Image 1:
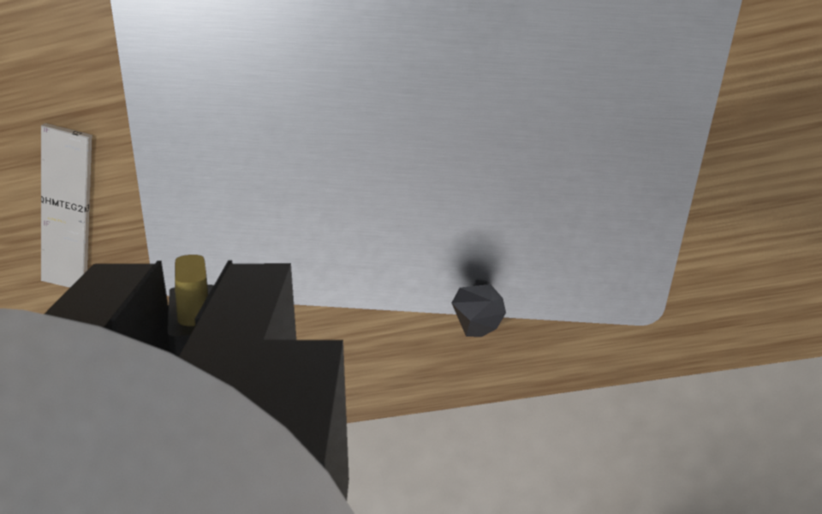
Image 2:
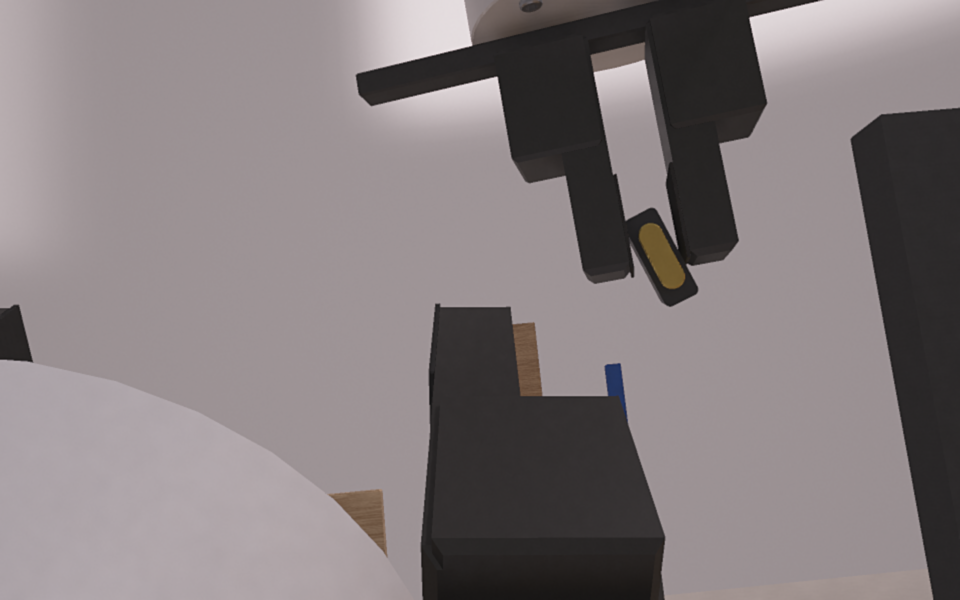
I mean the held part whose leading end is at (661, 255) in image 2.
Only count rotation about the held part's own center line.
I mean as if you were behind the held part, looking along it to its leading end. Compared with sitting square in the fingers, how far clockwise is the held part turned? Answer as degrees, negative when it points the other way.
17

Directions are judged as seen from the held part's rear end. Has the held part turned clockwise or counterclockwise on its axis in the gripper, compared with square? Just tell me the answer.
Clockwise

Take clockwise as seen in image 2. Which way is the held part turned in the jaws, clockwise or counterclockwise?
Counterclockwise
